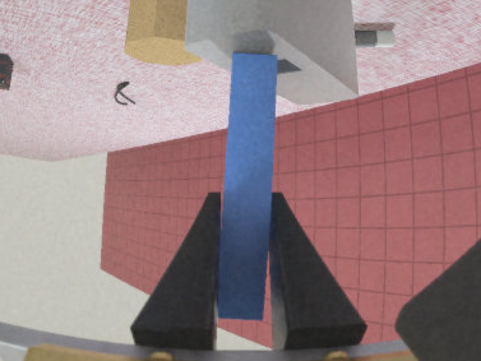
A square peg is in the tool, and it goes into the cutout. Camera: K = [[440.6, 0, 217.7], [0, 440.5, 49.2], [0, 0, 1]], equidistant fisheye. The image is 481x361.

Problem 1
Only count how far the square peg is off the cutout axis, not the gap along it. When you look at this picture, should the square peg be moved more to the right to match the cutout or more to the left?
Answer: right
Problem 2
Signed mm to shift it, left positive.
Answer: -7 mm
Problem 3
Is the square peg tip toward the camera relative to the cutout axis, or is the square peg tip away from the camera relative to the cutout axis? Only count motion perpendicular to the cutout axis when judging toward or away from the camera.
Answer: toward
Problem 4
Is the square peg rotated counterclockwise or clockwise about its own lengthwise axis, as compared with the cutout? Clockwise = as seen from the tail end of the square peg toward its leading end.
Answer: clockwise
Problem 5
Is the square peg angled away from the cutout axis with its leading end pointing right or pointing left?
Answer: right
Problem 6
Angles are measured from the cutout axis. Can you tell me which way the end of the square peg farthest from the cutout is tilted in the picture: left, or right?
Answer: Left
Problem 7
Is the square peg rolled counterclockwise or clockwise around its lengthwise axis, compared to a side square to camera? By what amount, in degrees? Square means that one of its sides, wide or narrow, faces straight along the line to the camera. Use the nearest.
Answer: clockwise, 2.0°
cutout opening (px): [275, 68]
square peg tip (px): [253, 60]
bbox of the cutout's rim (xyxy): [247, 59, 301, 76]
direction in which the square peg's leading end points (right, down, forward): [0.07, -0.95, 0.32]
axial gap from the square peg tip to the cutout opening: 2 mm
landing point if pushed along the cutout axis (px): [254, 54]
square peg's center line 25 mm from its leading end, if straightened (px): [252, 137]
